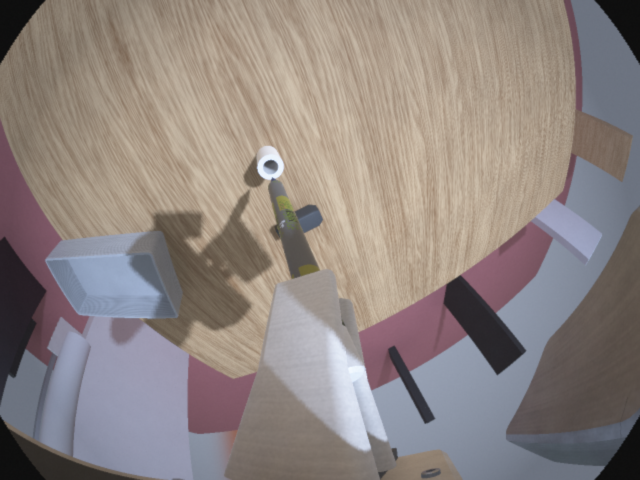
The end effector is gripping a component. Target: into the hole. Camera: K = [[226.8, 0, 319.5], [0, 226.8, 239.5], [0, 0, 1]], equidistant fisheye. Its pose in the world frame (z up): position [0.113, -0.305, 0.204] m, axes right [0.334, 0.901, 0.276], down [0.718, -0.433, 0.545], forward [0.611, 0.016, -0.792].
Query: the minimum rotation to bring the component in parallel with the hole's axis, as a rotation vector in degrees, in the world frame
[1, 0, 0]

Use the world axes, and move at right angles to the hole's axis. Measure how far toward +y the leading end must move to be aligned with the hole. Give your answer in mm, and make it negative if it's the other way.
2

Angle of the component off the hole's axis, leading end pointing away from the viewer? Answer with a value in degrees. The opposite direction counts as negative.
0

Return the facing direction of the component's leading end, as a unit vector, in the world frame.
[0.00, -0.01, -1.00]

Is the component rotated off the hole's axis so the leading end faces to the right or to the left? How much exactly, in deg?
Left, 1°

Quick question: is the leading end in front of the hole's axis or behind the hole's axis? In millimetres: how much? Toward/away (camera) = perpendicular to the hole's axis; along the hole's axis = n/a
Behind, 4 mm

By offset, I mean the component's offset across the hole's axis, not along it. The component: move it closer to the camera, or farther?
Closer

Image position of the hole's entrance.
x=270, y=167

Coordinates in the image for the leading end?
x=272, y=177

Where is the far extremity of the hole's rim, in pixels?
x=272, y=174

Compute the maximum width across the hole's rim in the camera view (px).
16 px

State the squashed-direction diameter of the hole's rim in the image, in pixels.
15 px

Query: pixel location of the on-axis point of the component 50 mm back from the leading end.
x=282, y=207

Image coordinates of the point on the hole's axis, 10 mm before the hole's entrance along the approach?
x=271, y=170

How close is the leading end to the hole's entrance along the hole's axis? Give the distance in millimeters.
Hard to tell from this far: roughly 0 to 18 mm. A closer look would settle it.

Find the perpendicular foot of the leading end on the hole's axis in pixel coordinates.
x=272, y=172

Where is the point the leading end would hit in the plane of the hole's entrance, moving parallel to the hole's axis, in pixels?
x=270, y=172
